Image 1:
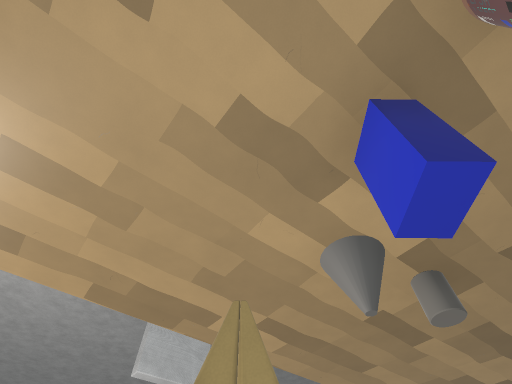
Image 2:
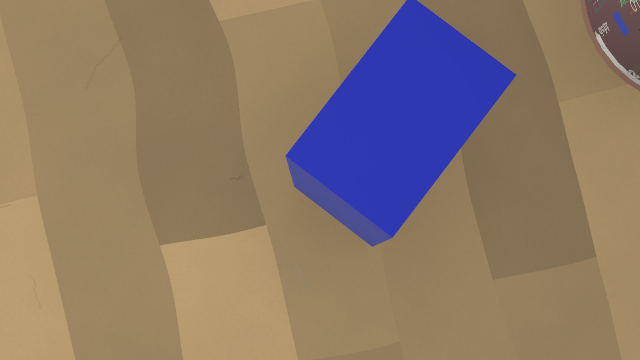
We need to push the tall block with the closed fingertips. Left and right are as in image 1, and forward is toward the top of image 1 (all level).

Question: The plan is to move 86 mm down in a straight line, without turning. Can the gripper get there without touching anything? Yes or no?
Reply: Yes
